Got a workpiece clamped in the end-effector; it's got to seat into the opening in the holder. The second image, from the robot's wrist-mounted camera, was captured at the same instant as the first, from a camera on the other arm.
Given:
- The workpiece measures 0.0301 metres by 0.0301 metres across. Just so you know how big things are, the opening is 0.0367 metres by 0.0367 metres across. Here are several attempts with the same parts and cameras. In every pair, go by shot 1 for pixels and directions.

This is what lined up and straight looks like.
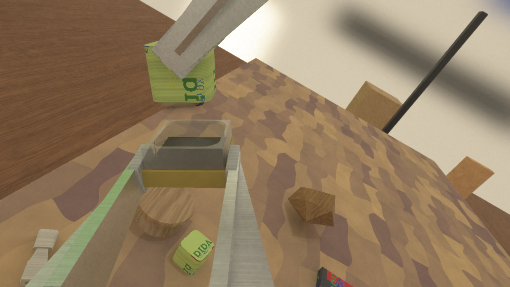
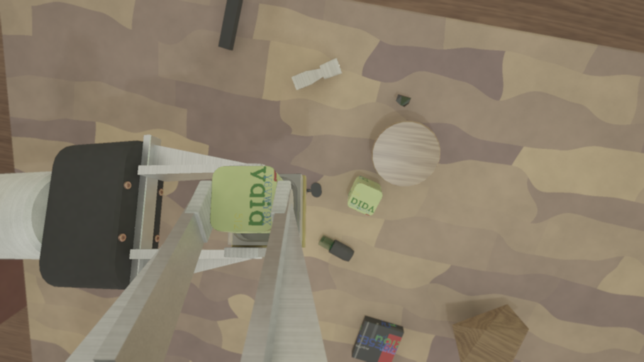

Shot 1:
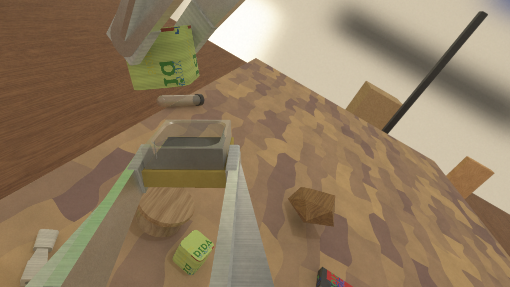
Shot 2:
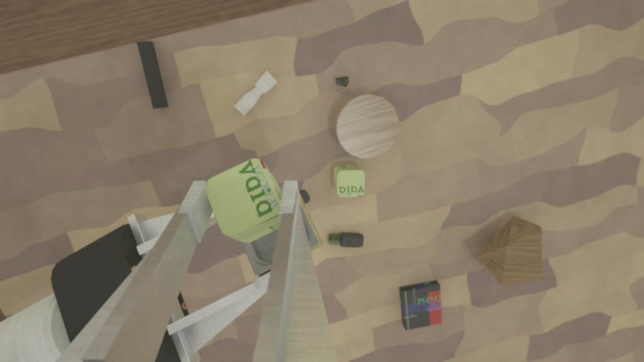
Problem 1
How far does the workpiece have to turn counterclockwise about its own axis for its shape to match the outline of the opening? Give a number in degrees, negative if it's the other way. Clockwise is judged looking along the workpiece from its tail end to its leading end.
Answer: 0
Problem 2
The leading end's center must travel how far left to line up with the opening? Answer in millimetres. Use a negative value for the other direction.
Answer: -8.7
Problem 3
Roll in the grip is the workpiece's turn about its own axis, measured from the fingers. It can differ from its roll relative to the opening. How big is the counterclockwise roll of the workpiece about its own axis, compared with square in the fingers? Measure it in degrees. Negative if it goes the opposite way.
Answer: 26
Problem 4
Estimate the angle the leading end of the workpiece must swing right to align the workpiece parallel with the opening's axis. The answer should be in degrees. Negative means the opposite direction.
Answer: -5
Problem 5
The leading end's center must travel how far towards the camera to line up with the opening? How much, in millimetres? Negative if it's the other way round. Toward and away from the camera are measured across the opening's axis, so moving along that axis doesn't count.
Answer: 3.2
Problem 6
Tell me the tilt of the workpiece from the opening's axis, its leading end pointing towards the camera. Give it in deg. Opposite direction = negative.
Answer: 3
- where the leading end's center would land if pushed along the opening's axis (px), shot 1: [175, 131]

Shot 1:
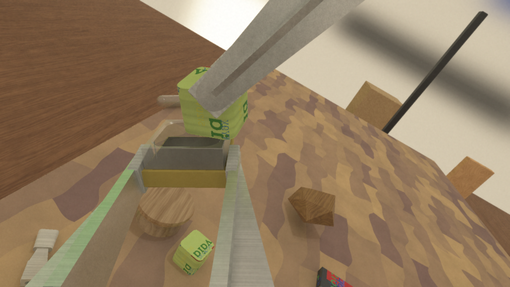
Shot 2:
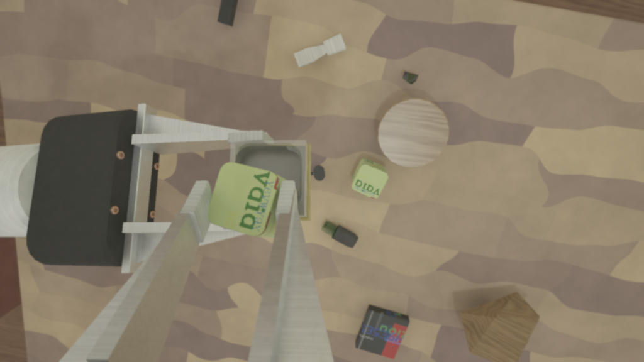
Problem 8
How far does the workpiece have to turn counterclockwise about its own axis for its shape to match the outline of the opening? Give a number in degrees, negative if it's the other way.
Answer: 16
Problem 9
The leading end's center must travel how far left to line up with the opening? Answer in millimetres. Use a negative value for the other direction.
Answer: 15.8
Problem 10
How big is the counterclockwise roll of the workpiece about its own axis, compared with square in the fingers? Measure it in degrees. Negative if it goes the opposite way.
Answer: -16
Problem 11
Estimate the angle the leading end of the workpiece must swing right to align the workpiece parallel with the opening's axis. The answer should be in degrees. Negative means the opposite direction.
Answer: -3
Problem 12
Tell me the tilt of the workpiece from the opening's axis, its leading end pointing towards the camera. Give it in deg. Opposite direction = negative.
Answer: -11
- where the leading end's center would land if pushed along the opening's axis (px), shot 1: [218, 132]

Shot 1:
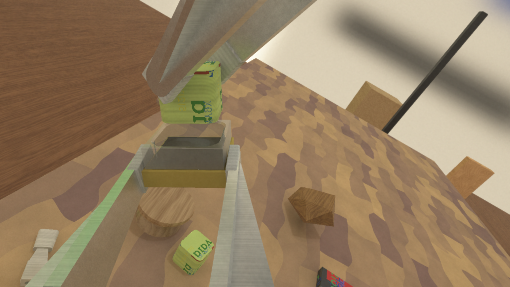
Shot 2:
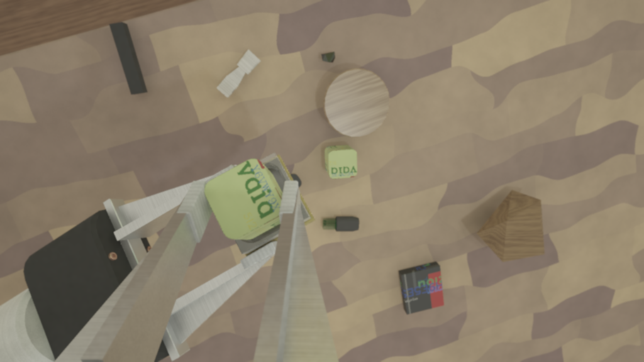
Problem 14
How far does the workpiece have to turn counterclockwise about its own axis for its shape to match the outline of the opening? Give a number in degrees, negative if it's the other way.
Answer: 0
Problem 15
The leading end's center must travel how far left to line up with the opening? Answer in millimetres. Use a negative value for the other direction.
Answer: 2.9
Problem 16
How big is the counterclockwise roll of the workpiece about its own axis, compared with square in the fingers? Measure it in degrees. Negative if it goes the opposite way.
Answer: 29
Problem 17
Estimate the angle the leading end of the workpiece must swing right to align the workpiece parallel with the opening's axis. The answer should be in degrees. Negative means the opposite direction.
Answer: 0
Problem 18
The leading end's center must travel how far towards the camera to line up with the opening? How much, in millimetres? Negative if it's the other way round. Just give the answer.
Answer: -0.8
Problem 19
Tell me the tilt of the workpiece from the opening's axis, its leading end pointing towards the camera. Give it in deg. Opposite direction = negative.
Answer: 0
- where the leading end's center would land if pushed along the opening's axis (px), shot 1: [196, 132]

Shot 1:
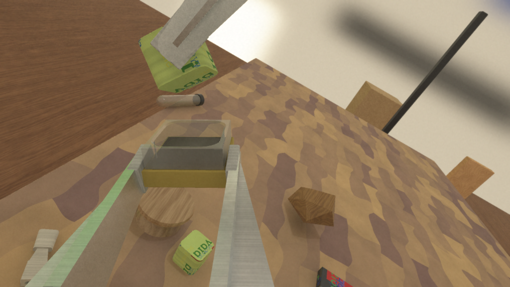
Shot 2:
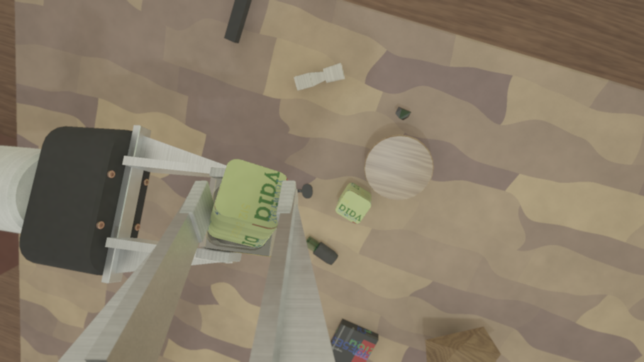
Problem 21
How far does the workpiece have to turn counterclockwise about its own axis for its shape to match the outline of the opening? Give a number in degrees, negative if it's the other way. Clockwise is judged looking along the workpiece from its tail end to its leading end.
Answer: 4
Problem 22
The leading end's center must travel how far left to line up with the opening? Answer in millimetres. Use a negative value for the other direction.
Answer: 2.6
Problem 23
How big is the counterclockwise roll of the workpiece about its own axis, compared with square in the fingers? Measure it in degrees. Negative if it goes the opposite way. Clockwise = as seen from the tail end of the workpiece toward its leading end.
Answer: -6
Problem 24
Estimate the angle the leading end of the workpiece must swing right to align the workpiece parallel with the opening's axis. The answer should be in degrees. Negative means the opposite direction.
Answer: -17
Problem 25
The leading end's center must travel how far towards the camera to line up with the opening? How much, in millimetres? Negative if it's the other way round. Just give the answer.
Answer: 8.9
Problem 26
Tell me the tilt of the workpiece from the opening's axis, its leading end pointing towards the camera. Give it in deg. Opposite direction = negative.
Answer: 28
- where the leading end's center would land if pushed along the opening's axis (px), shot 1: [194, 126]
